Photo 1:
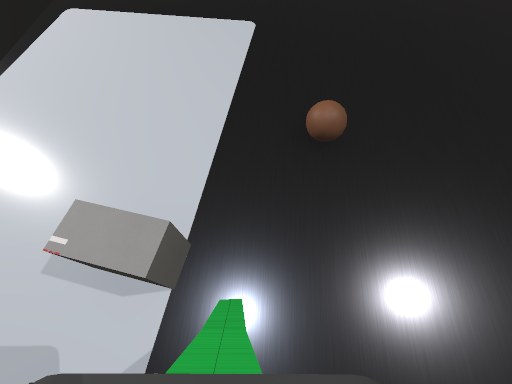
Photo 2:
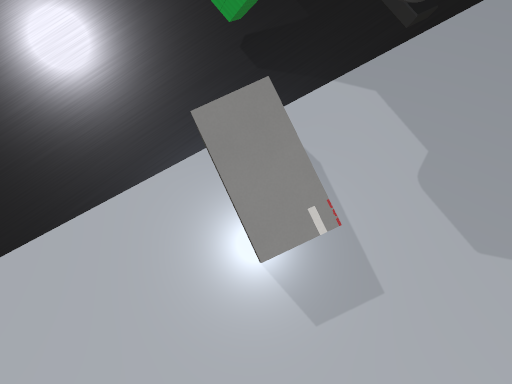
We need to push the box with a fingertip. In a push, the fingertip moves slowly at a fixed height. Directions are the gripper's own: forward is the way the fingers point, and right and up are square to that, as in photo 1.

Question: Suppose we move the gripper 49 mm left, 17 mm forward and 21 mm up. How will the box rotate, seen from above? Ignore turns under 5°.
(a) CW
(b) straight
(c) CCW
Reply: b
